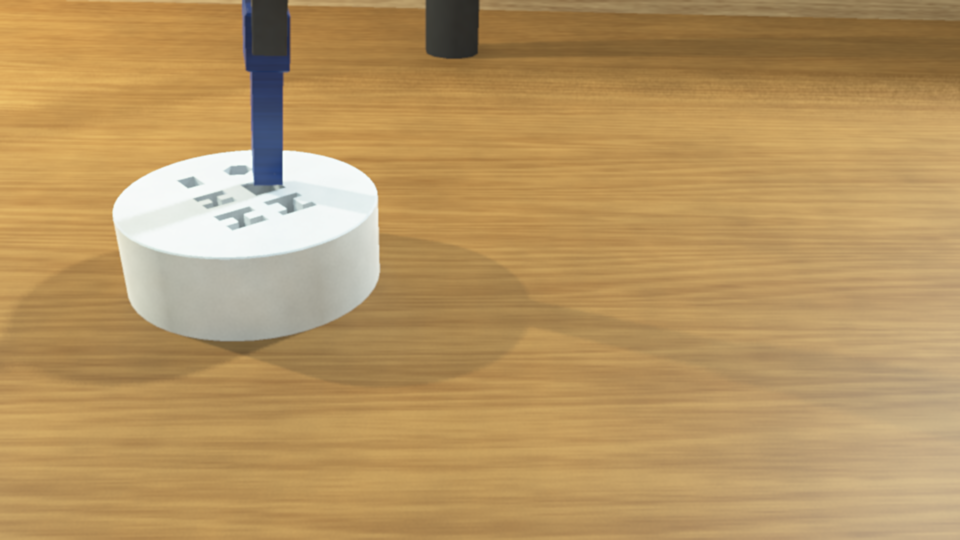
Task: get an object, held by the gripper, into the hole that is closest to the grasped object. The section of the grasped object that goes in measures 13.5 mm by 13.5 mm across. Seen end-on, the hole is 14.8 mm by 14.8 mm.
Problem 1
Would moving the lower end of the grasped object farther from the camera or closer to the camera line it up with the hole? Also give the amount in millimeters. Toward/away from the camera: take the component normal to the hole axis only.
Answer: closer, 1 mm
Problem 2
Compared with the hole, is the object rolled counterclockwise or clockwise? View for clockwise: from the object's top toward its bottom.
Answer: clockwise
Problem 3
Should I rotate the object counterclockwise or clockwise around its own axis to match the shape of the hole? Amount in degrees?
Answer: counterclockwise, 26°
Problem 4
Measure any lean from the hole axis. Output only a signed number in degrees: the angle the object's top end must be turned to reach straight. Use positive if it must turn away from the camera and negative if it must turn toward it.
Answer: 8
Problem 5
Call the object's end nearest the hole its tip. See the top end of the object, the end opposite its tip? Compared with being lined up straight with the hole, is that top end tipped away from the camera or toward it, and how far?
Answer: Toward the camera, 8 degrees.
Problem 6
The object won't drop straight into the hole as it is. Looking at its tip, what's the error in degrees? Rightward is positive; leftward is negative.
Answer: -4°
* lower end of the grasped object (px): (267, 178)
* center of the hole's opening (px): (263, 186)
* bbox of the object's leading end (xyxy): [252, 170, 282, 185]
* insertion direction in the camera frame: [-0.03, 0.87, 0.49]
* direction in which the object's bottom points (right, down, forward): [-0.14, 0.80, 0.59]
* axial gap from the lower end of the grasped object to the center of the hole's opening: 4 mm
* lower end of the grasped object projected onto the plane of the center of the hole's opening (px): (267, 184)
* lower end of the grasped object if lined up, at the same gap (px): (262, 179)
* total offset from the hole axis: 3 mm
